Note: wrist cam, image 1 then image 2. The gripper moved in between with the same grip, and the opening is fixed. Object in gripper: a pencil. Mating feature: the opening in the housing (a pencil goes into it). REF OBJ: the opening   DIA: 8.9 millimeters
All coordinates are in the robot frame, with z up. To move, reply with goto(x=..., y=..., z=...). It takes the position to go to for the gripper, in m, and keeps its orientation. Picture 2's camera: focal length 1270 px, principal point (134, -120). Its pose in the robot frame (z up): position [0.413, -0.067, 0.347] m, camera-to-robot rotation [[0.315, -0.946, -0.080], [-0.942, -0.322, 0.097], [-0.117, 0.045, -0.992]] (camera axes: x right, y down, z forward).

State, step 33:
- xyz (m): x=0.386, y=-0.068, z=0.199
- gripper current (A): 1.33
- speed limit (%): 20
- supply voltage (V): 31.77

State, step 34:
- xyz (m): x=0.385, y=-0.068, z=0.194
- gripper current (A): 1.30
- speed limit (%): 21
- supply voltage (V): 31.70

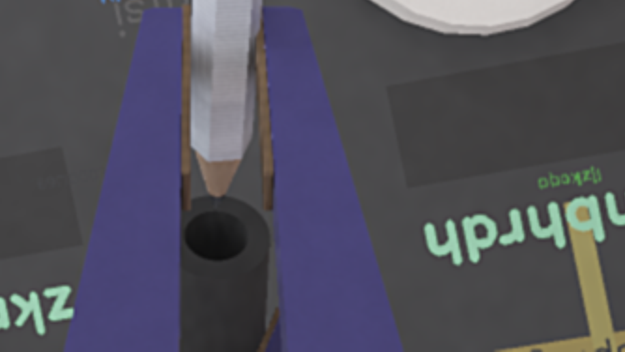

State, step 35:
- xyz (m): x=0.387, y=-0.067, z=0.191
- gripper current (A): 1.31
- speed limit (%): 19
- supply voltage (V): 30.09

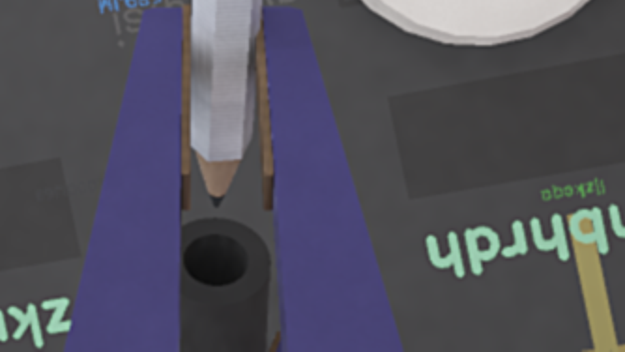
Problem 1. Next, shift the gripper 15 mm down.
goto(x=0.387, y=-0.067, z=0.176)
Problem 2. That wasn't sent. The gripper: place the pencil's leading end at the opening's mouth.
goto(x=0.378, y=-0.070, z=0.186)
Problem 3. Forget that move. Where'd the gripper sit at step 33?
x=0.386, y=-0.068, z=0.199
